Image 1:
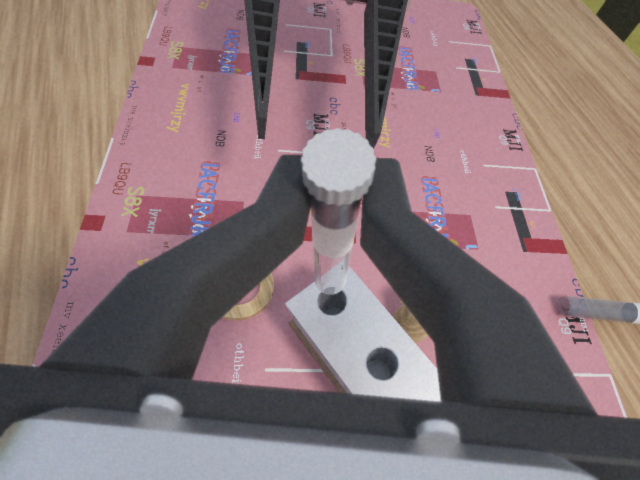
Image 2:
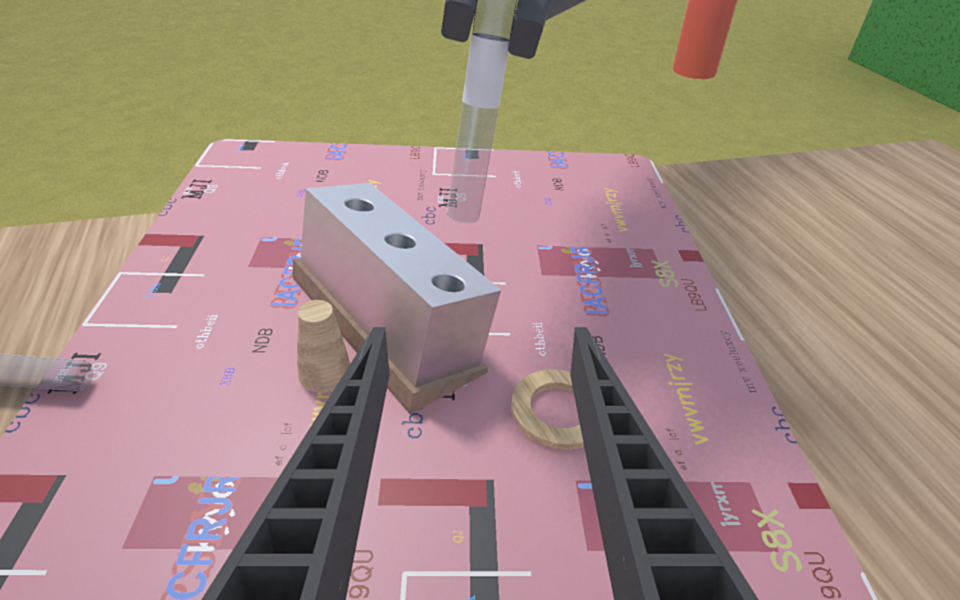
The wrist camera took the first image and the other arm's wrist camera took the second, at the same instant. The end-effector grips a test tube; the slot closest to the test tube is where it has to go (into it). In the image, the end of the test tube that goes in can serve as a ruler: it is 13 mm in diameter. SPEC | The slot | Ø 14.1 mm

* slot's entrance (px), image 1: (332, 300)
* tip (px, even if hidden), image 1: (330, 279)
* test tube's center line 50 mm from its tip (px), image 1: (333, 230)
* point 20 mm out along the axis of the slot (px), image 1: (330, 287)
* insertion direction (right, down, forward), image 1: [0.05, 0.41, 0.91]
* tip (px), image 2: (462, 217)
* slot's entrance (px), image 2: (448, 282)
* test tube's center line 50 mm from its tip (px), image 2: (483, 85)
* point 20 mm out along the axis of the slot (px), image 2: (458, 239)
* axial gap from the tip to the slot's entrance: 30 mm
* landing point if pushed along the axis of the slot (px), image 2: (448, 282)
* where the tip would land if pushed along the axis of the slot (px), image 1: (332, 300)
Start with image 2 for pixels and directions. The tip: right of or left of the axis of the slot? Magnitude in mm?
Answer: 0 mm
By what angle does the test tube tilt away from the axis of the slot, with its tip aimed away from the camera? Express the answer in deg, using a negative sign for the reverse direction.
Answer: -1
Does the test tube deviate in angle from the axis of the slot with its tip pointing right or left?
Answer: right
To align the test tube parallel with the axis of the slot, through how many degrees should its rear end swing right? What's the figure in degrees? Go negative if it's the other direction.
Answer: 4
